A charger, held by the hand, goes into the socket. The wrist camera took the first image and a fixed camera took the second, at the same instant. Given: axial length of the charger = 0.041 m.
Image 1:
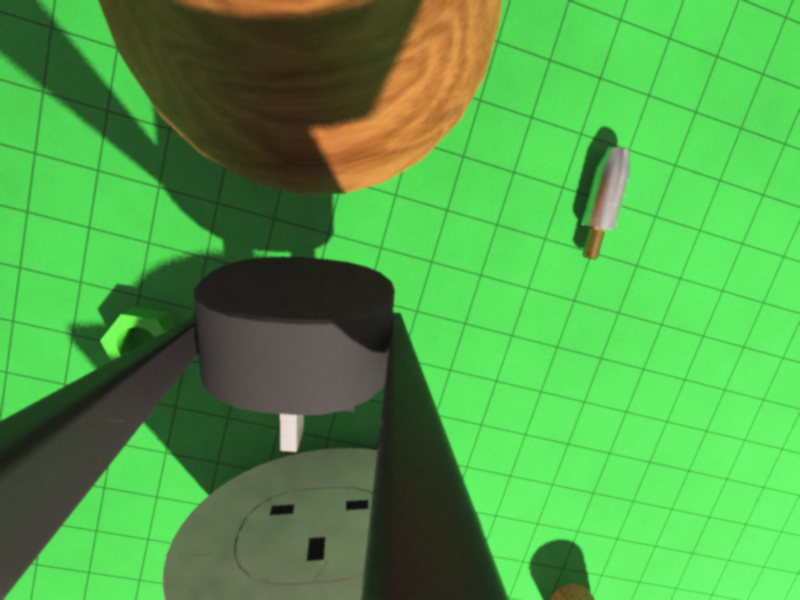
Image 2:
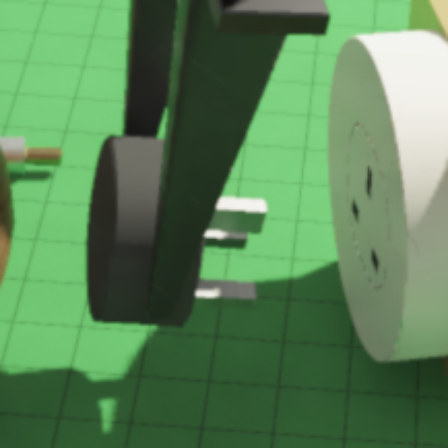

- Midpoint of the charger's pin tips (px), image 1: x=298, y=424
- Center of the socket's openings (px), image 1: x=318, y=529
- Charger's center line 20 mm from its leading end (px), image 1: x=299, y=359
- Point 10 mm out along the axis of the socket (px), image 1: x=316, y=497
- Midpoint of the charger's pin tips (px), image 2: x=257, y=239
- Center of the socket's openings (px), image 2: x=367, y=205
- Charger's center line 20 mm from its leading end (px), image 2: x=181, y=233
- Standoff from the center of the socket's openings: 29.8 mm
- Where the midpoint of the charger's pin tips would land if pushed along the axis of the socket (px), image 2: x=370, y=228
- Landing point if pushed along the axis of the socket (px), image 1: x=303, y=520
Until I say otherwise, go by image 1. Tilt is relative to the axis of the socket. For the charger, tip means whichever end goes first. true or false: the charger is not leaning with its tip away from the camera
false
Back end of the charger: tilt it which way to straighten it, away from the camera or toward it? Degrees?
Away from the camera, 9°
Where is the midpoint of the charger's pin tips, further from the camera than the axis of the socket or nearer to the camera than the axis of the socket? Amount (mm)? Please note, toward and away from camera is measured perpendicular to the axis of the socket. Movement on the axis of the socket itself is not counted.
4.5 mm further
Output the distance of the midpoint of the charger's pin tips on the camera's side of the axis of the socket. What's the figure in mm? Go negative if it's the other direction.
-4.5
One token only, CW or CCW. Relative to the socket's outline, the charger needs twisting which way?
CCW
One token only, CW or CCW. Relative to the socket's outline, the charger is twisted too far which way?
CW
